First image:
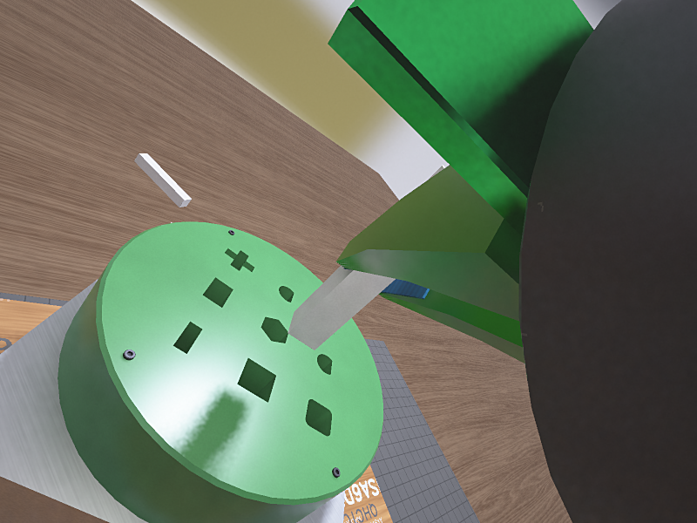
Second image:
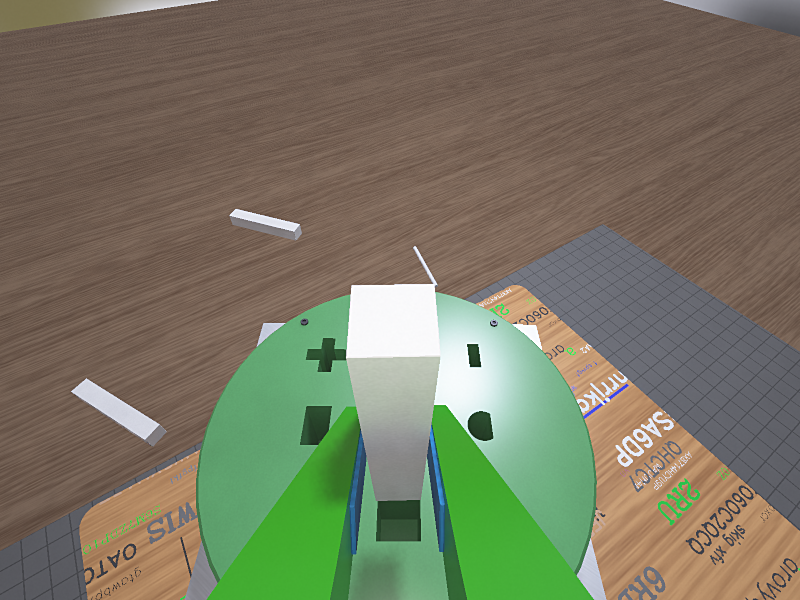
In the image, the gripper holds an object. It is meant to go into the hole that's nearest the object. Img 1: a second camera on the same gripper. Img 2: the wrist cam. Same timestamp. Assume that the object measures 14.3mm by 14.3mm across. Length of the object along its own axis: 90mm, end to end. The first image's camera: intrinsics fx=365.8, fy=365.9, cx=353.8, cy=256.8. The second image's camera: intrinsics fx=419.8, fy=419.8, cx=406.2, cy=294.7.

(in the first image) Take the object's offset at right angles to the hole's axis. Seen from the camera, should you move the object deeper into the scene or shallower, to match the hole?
Shallower
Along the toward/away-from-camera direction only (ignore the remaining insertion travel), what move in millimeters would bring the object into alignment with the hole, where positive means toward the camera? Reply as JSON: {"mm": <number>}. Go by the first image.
{"mm": 3}
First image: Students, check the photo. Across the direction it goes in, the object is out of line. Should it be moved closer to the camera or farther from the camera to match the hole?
Closer
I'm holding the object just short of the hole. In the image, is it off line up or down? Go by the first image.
up
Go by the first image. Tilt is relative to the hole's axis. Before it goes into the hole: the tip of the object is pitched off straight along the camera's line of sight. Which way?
Away from the lens
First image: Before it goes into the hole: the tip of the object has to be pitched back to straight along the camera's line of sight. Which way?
Toward the lens
